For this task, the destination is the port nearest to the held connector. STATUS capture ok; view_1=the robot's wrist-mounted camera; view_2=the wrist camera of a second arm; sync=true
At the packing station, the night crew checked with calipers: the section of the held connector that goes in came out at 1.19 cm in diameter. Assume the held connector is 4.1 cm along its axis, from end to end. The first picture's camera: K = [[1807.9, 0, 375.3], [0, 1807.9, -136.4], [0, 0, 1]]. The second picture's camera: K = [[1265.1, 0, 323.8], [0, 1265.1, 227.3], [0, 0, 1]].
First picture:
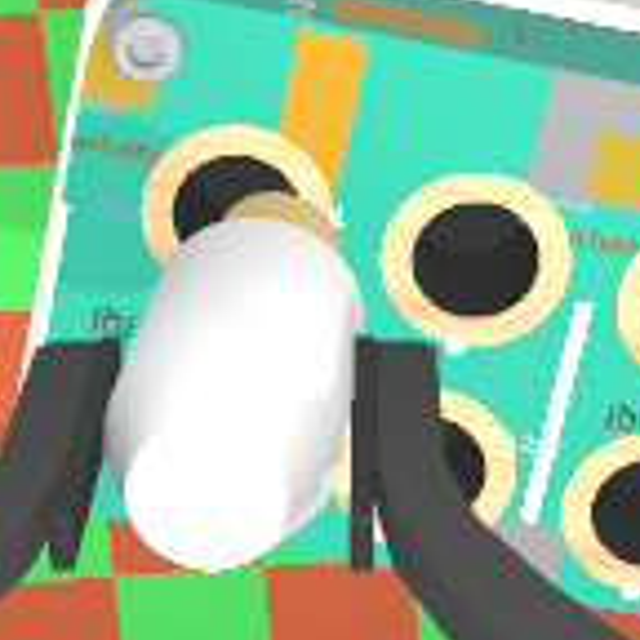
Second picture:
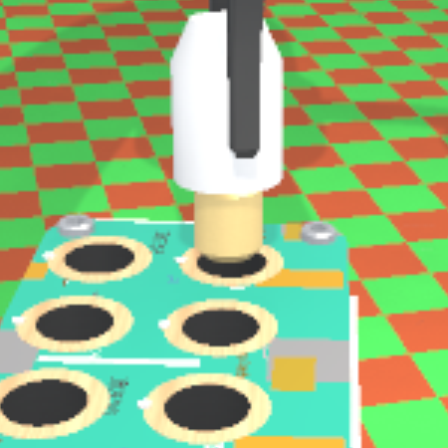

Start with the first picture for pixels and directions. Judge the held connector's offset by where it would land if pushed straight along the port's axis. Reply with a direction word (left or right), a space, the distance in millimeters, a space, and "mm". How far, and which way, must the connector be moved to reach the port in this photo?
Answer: left 4.4 mm
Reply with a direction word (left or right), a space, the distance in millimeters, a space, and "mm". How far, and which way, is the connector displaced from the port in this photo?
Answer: right 4.4 mm
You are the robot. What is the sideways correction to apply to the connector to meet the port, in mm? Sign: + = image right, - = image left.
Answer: -4.4 mm
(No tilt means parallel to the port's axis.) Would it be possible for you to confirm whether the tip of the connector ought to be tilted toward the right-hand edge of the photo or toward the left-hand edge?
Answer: It ought to be tilted toward the left-hand edge.
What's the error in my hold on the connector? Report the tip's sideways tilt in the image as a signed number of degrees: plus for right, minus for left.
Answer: 4°
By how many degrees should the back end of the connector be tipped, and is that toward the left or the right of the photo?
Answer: 4°, toward the right.
